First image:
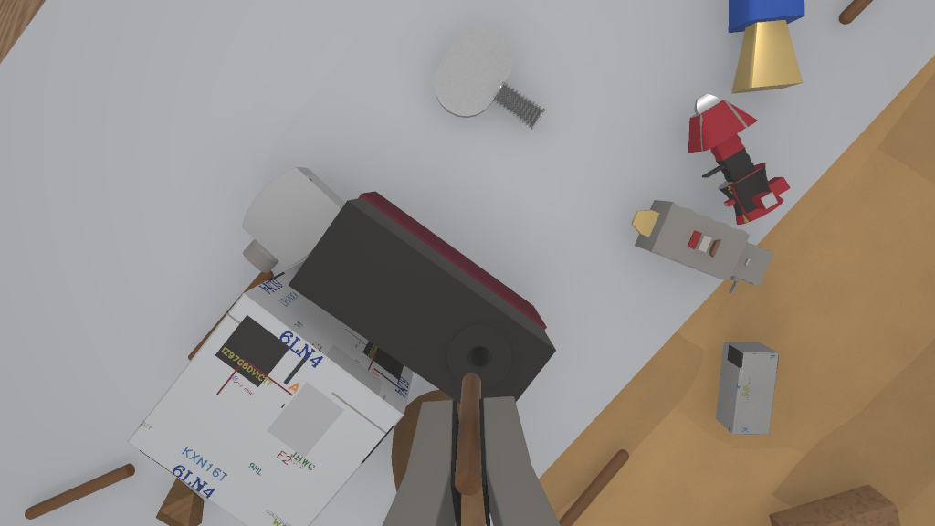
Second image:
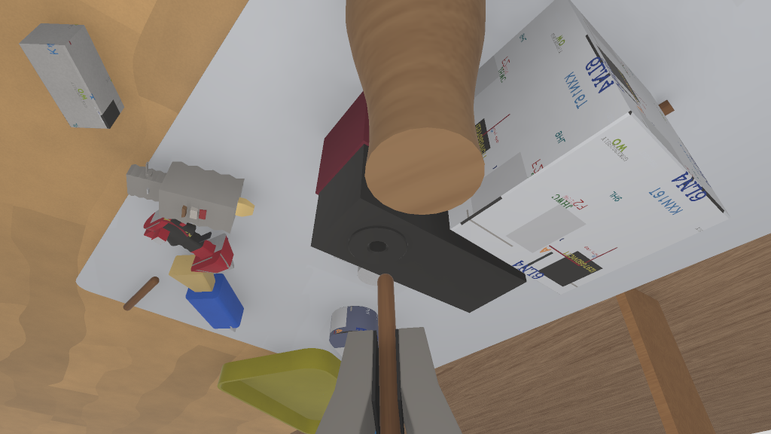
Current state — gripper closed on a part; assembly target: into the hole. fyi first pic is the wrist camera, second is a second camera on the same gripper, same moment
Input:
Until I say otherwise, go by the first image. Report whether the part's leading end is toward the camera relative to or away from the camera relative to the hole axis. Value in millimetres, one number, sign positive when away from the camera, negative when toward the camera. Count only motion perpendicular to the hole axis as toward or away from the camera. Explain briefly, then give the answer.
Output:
The first image: tip at (471, 379), hole at (479, 357)
The second image: tip at (385, 275), hole at (377, 247)
Let g be the gap along the axis, d the offset away from the first image's camera, and s the offset to the right in the first image
s ≈ -3.1 mm
In the first image it looks 5.9 mm out along the axis: 0.32 g + 0.95 d + 0.03 s = 5.9
In the second image it looks 9.1 mm out along the axis: 0.8 g - 0.59 d + 0.08 s = 9.1
Solving: g = 13.1 mm, d = 1.9 mm
Answer: 1.9
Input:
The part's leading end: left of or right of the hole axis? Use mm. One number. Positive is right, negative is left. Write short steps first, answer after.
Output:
Tip at (471, 379), hole at (479, 357)
Gap along the axis ≈ 13.1 mm
Pushed straight in, it lands at (470, 364)
Its miss has a component of 9.9 px left
Scale that way ≈ 3.15 px/mm
Offset = 9.9 / 3.15 = 3.1 mm
Answer: -3.1
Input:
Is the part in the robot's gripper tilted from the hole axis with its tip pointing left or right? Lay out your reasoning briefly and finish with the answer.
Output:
Tip at (471, 379)
50 mm back along its center line: (468, 478)
If it were straight, that would be at (479, 469)
The difference has a component of 11.7 px left
At about 4.94 px/mm, that's 11.7 / 4.94 = 2.4 mm
Its rear end leans asin(2.4 / 50) = 3° that way, so its tip points right
Answer: Right
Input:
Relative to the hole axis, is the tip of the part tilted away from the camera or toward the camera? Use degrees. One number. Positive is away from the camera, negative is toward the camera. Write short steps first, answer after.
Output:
Tip at (471, 379)
50 mm back along its center line: (468, 478)
If it were straight, that would be at (479, 469)
The difference has a component of 8.0 px away from the camera
At about 4.59 px/mm, that's 8.0 / 4.59 = 1.7 mm
Its rear end leans asin(1.7 / 50) = 2° that way, so its tip points toward the camera
Answer: -2
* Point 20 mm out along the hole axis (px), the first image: (482, 380)
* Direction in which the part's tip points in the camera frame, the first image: [0.02, -0.19, 0.98]
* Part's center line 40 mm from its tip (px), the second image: (389, 393)
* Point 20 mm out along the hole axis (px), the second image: (376, 296)
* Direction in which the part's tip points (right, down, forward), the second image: [-0.03, -0.73, 0.68]
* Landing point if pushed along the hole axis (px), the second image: (385, 244)
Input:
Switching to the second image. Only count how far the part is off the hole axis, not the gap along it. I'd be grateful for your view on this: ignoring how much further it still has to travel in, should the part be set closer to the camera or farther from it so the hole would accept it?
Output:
farther
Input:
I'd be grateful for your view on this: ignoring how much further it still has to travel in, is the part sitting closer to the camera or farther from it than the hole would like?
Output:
closer
